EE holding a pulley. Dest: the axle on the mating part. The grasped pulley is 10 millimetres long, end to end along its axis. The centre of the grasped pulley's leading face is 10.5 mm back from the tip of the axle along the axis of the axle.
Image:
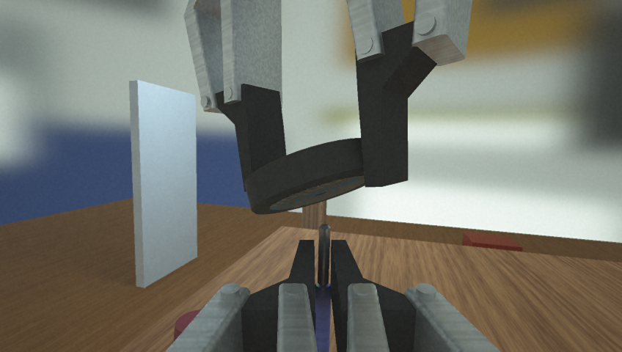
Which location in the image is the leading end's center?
(320, 194)
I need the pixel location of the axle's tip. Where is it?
(324, 224)
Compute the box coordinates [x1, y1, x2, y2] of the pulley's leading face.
[252, 168, 387, 215]
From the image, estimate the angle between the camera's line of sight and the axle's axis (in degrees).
73.4
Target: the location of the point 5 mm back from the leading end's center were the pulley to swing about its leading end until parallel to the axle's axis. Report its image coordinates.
(320, 179)
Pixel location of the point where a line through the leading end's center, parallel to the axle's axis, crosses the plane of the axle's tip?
(319, 223)
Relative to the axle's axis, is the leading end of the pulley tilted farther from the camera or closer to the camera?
Closer
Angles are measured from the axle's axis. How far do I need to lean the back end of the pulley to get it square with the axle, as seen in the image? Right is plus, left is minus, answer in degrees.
19.0°
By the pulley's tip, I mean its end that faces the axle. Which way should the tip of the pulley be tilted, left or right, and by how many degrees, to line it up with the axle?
Left, 19.0 degrees
